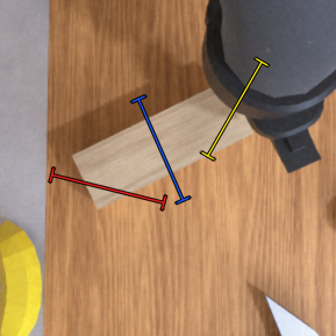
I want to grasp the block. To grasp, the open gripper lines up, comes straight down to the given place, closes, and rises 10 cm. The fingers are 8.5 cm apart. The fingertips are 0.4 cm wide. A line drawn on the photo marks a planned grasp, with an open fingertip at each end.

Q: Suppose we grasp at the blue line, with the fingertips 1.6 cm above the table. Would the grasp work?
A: Yes
